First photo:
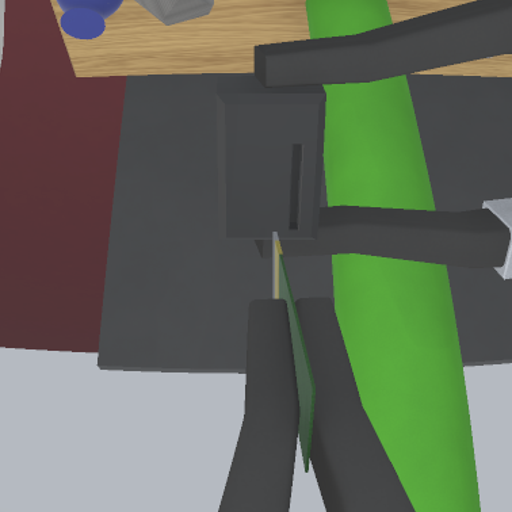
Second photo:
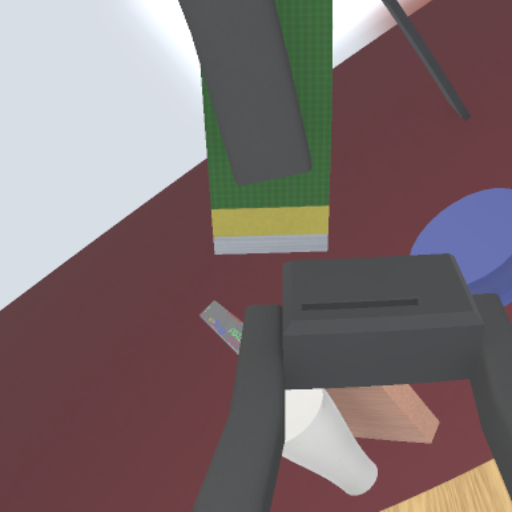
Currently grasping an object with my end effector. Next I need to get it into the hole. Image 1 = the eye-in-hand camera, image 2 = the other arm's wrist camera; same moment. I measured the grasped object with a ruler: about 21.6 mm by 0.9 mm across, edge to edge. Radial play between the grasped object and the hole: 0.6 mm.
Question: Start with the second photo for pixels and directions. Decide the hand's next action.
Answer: Swing the object's rear end 2° left and 4° to the far side, pivoting on its tip. Twist it 2° clockwise, as seen from its rear end. Shift the object 17.3 mm right and 4.3 mm to the near side. Then guide it straight in.

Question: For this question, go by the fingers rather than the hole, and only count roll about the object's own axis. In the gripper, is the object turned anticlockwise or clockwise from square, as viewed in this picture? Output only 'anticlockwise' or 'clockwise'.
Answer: anticlockwise

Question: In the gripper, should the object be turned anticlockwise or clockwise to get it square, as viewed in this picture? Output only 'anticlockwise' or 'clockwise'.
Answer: clockwise
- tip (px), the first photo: (274,271)
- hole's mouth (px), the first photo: (295,189)
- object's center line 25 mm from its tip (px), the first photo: (289,335)
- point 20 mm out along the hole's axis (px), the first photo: (304,231)
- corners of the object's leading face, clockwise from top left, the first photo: (272,231), (276,231), (276,307), (273,307)
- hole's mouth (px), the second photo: (361,303)
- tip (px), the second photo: (271,251)
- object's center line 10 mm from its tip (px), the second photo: (270,206)
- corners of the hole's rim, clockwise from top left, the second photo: (302,302), (418,297), (420,303), (302,309)
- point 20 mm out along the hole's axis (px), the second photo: (364,211)
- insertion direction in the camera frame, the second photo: [0.07, 0.90, 0.43]
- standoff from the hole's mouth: 9.5 mm
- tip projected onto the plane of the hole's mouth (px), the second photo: (273,292)
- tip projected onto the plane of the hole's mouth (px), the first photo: (273,250)
